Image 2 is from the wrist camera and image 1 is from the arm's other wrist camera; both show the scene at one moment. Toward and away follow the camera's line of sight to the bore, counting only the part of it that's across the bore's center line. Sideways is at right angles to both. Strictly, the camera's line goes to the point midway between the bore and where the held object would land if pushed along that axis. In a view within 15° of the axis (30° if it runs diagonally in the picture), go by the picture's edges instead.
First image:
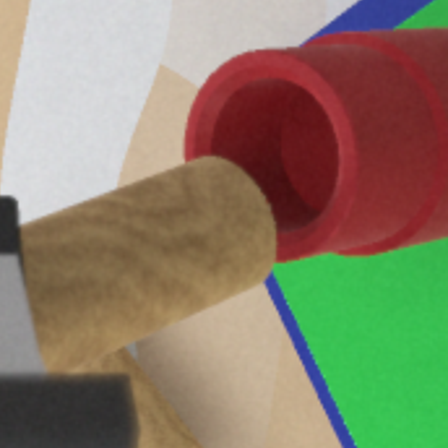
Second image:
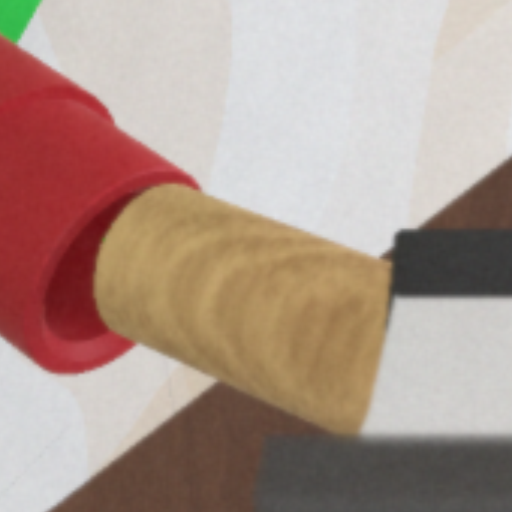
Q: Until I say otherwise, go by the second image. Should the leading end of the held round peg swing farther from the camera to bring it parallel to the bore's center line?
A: No
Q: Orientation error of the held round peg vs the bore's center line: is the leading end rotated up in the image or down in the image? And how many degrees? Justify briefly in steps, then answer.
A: Leading end at [144, 256]
30 mm back along its center line: [321, 329]
If it were straight, that would be at [313, 375]
The difference has a component of 40.8 px up in the image
At about 8.18 px/mm, that's 40.8 / 8.18 = 5.0 mm
Its rear end leans asin(5.0 / 30) = 10° that way, so its leading end points down in the image
So: Down, 10°
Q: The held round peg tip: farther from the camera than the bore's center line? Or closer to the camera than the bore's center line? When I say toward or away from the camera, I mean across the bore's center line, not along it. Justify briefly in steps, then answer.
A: The second image: leading end at [144, 256], bore at [122, 274]
The first image: leading end at [233, 219], bore at [264, 157]
Let g be the gap along the axis, d the offset away from the second image's camera, and s the offset downward in the second image
s ≈ -3.6 mm
In the second image it looks 1.0 mm out along the axis: 0.84 g + 0.54 d + 0.01 s = 1.0
In the first image it looks 8.8 mm across the axis (down is positive): -0.99 d - 0.15 s = 8.8
Solving: g = 6.6 mm, d = -8.3 mm
So: Closer
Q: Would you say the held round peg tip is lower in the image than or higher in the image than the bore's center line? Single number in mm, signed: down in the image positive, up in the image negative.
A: -3.6
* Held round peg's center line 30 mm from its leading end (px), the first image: [80, 282]
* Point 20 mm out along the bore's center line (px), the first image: [176, 169]
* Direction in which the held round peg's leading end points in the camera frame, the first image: [0.83, -0.28, 0.48]
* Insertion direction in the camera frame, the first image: [0.79, -0.10, 0.61]
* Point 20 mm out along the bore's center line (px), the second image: [226, 348]
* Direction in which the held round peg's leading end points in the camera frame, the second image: [-0.83, -0.28, 0.48]
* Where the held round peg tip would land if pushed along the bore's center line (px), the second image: [110, 232]
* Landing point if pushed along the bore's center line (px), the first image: [260, 214]
